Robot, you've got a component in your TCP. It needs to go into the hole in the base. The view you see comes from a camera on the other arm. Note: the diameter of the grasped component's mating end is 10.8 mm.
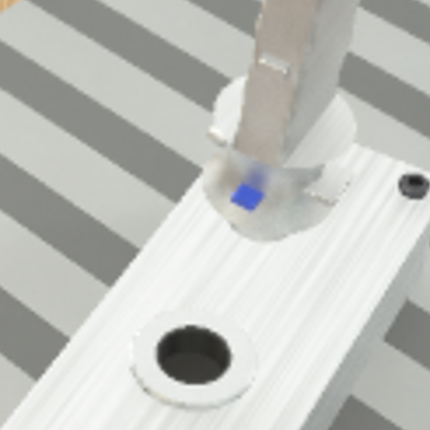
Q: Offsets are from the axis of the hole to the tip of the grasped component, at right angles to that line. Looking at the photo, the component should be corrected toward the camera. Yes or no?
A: Yes
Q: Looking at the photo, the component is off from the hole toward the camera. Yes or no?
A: No
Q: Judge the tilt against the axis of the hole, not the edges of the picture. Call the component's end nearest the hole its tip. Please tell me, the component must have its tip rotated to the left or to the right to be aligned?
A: To the right.
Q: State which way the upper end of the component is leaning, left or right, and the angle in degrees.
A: Right, 3 degrees
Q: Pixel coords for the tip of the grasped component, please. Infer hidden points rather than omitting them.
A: [260, 217]
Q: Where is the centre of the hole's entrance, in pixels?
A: [193, 354]
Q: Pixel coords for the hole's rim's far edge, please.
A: [197, 328]
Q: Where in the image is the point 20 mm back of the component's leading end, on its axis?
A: [286, 113]
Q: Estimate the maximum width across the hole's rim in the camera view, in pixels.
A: 71
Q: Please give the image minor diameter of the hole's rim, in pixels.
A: 55
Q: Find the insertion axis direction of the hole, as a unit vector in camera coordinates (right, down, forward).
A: [-0.01, 0.61, 0.79]
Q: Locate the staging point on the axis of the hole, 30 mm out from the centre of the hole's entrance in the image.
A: [209, 225]
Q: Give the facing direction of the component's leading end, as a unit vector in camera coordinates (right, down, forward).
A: [-0.07, 0.61, 0.79]
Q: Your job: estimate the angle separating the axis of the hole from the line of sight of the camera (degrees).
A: 39
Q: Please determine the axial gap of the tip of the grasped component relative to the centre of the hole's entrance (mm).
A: 30.3
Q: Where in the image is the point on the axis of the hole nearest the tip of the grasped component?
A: [209, 224]
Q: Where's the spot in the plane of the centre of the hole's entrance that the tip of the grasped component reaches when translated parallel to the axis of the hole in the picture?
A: [239, 348]
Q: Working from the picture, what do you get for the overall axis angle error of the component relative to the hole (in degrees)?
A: 3
